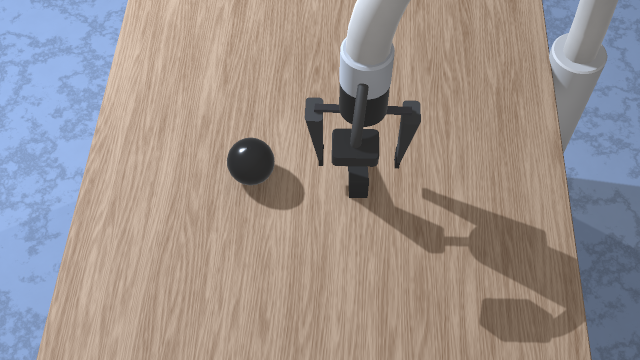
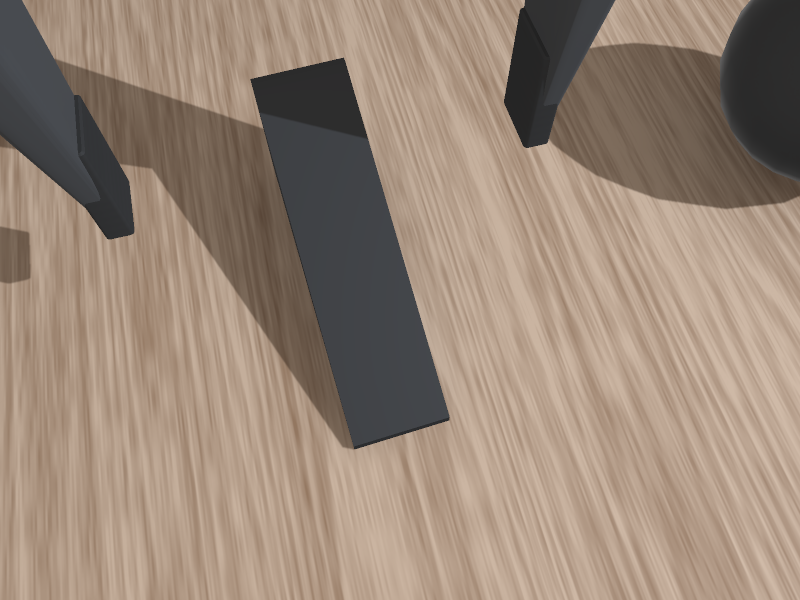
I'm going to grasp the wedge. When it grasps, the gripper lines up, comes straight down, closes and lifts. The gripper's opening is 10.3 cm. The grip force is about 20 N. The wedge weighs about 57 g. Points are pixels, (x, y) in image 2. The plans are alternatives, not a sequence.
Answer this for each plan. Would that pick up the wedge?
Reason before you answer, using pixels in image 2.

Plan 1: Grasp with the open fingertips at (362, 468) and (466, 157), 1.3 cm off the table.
Way in: clear.
The fingers overlap it by 0.7 cm from their tips.
They meet a corner or a slope.
That's too steep for friction to hold.
Answer: No

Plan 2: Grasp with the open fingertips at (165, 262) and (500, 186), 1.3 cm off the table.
Way in: clear.
The fingers overlap it by 1.9 cm from their tips.
Width at the pads: 2.7 cm
Once gripped, the pads press on it head-on.
Weight: about 57 g
Center of mass: (337, 221), 0.1 cm horizontally from the middle of where it's gripped
The pads can hold that.
Answer: Yes

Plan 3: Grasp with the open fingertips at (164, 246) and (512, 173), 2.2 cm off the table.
Way in: clear.
The fingers overlap it by 1.0 cm from their tips.
Width at the pads: 2.7 cm
Once gripped, the pads press on it head-on.
Weight: about 57 g
Center of mass: (337, 221), 0.1 cm horizontally from the middle of where it's gripped
The pads can hold that.
Answer: Yes
